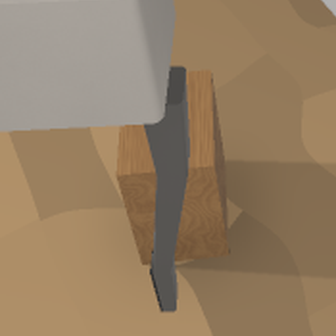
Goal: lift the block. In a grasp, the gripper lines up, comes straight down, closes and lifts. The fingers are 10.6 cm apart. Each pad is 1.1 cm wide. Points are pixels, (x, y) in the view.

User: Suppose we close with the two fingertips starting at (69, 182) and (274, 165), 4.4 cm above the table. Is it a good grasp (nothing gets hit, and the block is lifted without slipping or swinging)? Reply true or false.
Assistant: true
